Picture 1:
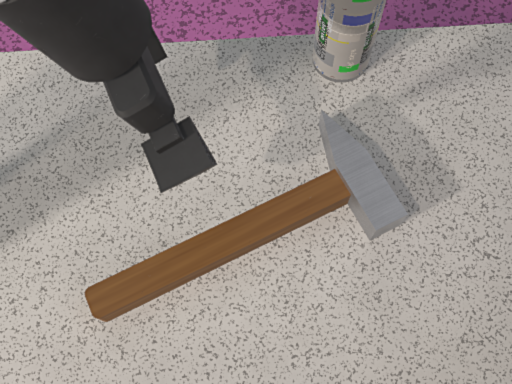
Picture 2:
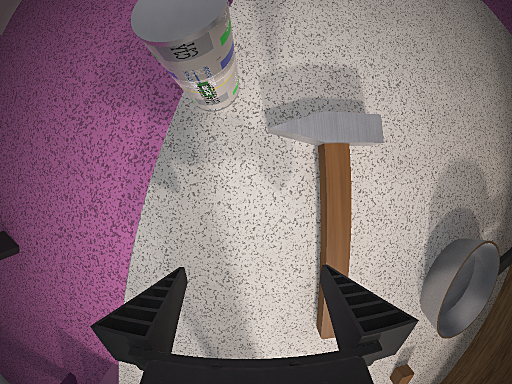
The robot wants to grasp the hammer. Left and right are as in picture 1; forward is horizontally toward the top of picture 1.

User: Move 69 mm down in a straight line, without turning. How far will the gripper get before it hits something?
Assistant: All the way
